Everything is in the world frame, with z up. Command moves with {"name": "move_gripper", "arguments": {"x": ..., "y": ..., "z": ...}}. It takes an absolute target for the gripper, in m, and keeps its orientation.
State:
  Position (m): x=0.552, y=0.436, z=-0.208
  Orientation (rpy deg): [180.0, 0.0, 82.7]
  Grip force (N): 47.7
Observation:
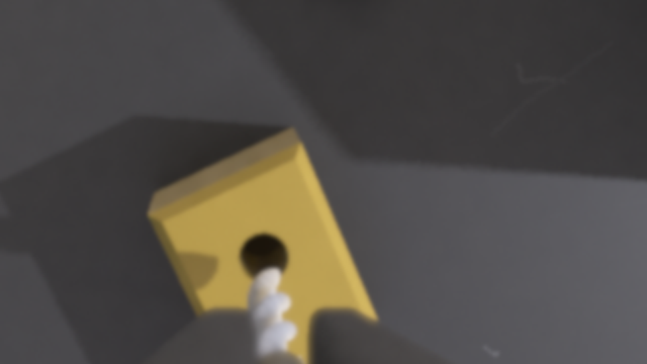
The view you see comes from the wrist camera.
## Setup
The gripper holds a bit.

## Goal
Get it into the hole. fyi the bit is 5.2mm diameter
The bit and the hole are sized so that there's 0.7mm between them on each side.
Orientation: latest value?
[180.0, 0.0, 82.7]

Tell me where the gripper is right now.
x=0.552, y=0.436, z=-0.208

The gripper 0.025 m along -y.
{"name": "move_gripper", "arguments": {"x": 0.552, "y": 0.411, "z": -0.208}}
